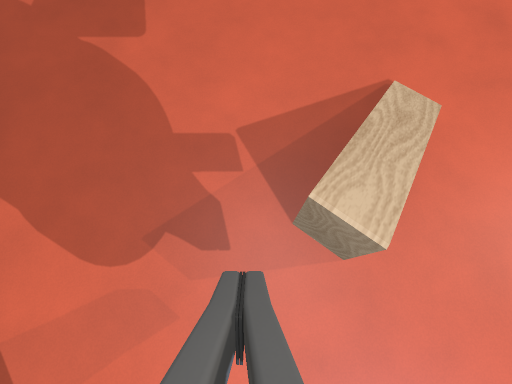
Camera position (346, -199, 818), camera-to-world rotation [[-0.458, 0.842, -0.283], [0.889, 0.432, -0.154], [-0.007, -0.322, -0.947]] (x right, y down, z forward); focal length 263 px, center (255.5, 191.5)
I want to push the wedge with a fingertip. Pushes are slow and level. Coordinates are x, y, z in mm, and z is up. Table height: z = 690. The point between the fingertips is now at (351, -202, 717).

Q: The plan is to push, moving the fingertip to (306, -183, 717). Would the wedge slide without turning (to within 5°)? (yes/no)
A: yes

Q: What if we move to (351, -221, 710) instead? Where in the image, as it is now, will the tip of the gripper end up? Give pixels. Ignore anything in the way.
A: (202, 268)

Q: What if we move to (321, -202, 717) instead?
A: (278, 220)

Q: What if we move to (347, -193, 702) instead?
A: (270, 290)

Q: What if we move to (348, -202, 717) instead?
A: (246, 284)
